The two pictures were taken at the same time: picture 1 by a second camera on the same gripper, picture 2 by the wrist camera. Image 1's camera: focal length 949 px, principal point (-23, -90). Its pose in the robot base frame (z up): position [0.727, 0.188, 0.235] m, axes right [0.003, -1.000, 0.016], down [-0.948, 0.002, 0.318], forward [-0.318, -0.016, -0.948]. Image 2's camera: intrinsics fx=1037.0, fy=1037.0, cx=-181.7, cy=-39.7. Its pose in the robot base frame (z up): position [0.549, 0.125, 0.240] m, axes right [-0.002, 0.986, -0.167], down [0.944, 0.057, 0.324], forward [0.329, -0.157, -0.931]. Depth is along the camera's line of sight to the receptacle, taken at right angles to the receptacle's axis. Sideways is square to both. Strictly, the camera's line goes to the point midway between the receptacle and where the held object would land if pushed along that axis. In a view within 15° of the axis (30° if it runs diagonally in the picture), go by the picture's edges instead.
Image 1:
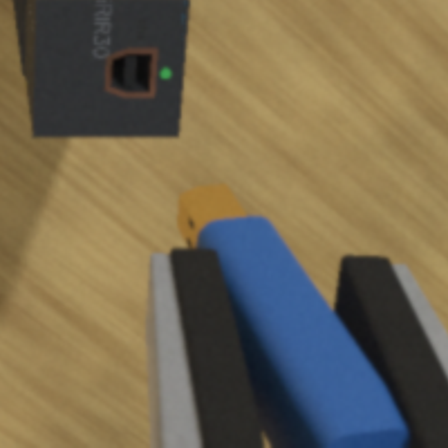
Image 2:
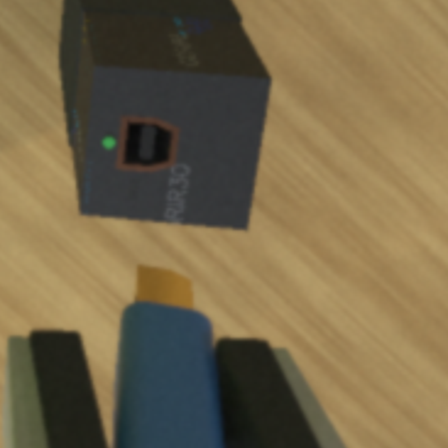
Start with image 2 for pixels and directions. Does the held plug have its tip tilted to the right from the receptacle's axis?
yes
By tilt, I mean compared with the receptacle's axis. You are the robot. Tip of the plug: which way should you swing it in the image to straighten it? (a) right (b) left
b
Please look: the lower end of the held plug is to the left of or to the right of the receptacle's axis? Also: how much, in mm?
left, 3.2 mm
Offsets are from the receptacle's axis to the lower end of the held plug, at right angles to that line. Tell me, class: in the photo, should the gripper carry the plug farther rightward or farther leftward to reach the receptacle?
It should carry it farther rightward.
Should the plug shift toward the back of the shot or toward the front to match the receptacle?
Toward the back
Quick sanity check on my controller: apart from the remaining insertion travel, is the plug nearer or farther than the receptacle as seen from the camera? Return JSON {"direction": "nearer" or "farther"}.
{"direction": "nearer"}
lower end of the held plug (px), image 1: (200, 207)
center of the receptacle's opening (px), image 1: (130, 73)
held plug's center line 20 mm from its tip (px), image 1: (254, 298)
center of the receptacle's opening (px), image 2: (147, 144)
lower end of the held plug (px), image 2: (161, 291)
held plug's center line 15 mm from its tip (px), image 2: (163, 365)
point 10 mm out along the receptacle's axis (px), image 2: (155, 174)
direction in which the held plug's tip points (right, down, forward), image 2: [0.29, -0.32, 0.90]
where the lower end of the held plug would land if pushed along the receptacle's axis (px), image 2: (128, 142)
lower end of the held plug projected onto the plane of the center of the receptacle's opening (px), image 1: (148, 73)
